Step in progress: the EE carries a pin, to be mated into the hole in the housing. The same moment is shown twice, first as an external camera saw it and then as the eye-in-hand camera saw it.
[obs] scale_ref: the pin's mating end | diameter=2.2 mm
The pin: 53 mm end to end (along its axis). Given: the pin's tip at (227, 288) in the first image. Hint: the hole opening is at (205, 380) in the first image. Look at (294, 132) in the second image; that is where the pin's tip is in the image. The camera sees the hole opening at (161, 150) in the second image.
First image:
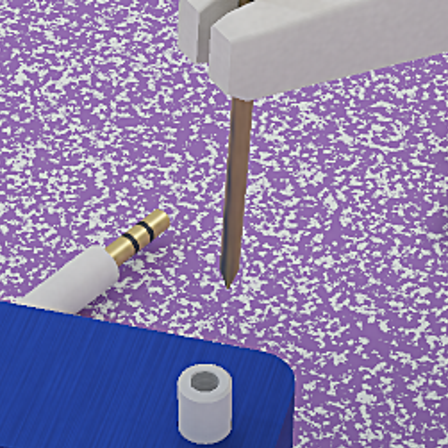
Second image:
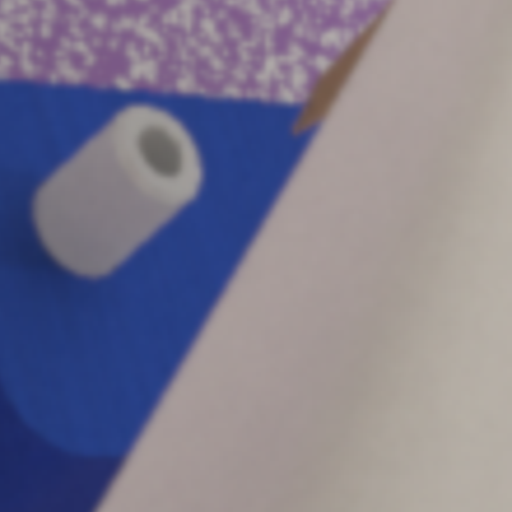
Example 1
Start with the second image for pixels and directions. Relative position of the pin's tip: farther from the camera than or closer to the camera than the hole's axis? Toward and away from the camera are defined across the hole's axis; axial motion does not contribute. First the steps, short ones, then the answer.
The second image: leading end at (294, 132), hole at (161, 150)
The first image: leading end at (227, 288), hole at (205, 380)
Let g be the gap along the axis, d the offset away from the second image's camera, and s the offset downward in the second image
s ≈ 4.0 mm
In the second image it looks 5.5 mm out along the axis: 0.81 g + 0.58 d - 0.01 s = 5.5
In the first image it looks 2.4 mm across the axis (right is positive): -0.96 d - 0.27 s = 2.4
Solving: g = 9.4 mm, d = -3.6 mm
Final answer: closer
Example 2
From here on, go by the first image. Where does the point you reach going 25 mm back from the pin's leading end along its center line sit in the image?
(241, 116)
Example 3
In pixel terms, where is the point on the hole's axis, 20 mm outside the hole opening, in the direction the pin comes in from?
(205, 245)
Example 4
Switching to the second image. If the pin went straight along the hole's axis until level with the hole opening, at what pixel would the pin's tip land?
(176, 237)
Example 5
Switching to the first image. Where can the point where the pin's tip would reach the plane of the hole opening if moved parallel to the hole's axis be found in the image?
(226, 349)
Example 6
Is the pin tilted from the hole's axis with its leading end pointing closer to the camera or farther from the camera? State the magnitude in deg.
farther, 3°
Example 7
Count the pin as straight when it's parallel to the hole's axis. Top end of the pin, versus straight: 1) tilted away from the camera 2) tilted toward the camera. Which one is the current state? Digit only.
2
